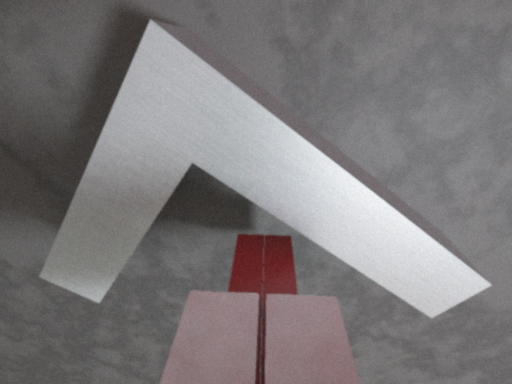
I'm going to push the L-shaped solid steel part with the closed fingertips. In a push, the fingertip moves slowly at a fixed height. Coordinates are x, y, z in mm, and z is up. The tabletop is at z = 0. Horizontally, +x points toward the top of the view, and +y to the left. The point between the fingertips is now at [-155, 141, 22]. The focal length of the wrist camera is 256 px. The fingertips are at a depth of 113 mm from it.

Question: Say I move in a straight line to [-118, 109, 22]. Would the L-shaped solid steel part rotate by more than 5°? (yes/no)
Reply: yes

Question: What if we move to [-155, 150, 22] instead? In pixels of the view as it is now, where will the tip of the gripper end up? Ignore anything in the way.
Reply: [242, 250]

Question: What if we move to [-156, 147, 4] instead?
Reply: [252, 226]

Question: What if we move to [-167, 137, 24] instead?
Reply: [271, 274]
